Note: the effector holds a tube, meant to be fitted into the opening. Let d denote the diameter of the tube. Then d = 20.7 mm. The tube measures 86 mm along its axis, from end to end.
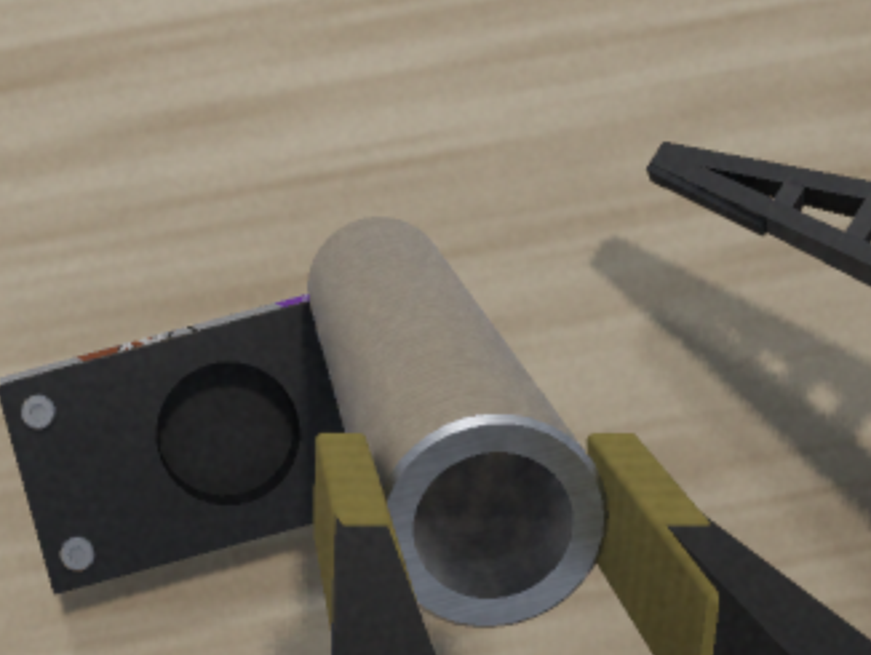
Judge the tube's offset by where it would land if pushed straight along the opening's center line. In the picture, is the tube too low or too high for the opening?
It's too high in the picture.

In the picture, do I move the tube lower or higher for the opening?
Move it lower in the picture.

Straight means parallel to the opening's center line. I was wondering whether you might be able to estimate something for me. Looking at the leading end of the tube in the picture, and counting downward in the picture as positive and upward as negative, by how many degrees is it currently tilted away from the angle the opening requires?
-15°

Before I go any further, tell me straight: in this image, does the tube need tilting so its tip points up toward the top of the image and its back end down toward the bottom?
No

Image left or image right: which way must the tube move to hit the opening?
Image left

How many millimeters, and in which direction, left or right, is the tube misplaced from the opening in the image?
21.7 mm, right

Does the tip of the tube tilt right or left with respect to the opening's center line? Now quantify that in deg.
2 degrees right

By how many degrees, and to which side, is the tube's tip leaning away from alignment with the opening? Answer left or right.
2 degrees, right

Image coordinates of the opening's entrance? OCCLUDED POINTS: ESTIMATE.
(228, 433)

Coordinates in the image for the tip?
(376, 284)

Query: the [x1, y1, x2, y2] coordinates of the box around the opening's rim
[156, 362, 299, 505]

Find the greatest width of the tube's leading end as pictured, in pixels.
139

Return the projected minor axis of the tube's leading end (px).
132

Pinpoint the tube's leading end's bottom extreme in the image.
(374, 350)

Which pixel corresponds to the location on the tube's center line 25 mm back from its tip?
(399, 332)

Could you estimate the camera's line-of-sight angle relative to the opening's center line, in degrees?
6

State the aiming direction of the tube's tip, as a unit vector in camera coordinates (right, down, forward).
[0.00, -0.30, 0.96]

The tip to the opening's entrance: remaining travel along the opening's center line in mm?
Hard to tell when looking along the axis: roughly 0 to 20 mm. A look from the side would settle it.

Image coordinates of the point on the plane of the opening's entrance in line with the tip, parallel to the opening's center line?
(365, 286)
